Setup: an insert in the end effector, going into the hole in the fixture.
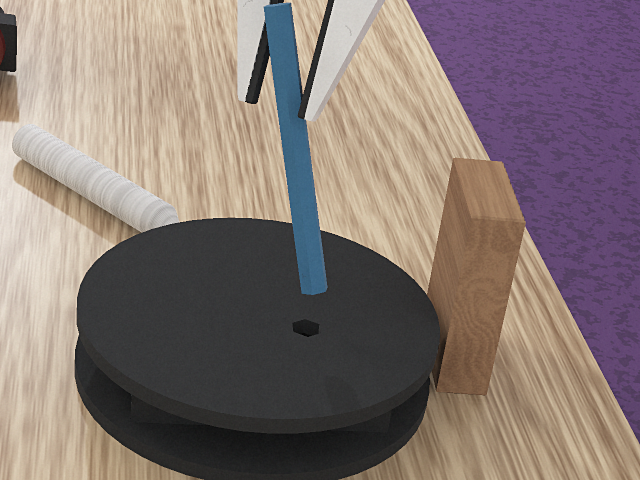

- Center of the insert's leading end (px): (314, 290)
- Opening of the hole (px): (306, 327)
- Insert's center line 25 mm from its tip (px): (303, 202)
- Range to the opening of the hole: 37.3 cm
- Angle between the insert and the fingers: 23°
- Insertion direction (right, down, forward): [-0.12, 0.86, 0.49]
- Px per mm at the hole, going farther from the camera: 2.0
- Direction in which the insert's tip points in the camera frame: [0.12, 0.96, 0.26]
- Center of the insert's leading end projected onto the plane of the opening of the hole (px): (308, 330)

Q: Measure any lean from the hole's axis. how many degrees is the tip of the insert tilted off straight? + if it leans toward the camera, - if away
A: +14°

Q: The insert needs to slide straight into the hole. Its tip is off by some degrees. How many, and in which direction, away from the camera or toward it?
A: 14 degrees, toward the camera.

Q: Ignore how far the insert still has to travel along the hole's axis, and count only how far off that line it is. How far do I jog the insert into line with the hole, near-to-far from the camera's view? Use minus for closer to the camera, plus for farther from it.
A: +1.1 mm

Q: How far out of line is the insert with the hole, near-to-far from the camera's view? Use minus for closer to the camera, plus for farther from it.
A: -1.1 mm

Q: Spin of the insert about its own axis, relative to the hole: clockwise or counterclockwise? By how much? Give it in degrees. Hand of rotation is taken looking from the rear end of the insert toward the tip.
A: 13° clockwise

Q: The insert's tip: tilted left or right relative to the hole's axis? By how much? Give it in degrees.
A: 15° right
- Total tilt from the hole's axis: 20°
